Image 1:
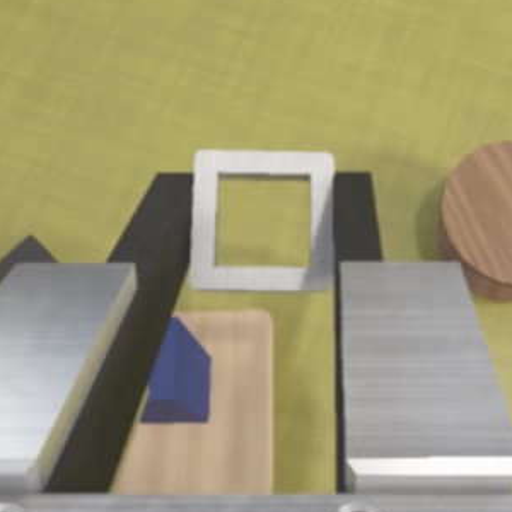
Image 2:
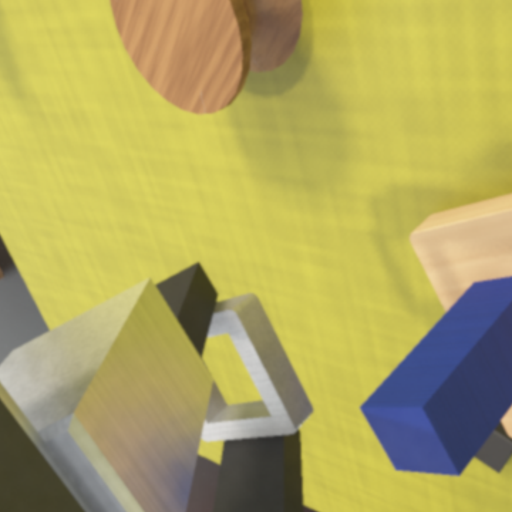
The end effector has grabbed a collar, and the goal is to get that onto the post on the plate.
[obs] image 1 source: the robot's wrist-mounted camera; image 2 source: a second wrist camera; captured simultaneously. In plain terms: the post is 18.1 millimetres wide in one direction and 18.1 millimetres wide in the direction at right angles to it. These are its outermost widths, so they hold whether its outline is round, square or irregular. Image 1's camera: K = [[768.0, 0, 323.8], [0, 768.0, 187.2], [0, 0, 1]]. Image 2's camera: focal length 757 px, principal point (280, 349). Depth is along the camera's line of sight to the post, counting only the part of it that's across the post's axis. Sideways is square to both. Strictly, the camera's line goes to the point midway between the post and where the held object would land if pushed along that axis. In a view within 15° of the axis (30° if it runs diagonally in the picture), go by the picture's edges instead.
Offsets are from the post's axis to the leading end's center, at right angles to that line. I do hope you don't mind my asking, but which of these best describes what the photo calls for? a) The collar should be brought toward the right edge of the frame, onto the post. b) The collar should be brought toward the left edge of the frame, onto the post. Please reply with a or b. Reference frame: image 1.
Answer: b
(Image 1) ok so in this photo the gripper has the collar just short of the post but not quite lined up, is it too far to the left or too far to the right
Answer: too far to the right
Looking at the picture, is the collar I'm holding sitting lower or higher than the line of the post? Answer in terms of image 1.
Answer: higher
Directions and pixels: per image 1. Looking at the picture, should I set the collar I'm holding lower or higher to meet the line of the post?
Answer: lower
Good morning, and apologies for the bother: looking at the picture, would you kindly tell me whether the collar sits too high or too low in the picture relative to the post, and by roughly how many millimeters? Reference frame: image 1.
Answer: Too high, by 27 mm
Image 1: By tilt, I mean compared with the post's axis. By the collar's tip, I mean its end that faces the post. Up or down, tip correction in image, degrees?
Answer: Down 10°
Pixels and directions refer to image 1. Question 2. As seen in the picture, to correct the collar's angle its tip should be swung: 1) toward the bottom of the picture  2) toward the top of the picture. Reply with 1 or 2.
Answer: 1
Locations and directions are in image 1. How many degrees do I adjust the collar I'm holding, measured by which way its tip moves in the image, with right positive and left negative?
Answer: 5°
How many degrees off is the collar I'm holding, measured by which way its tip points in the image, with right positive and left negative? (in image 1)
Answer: -5°
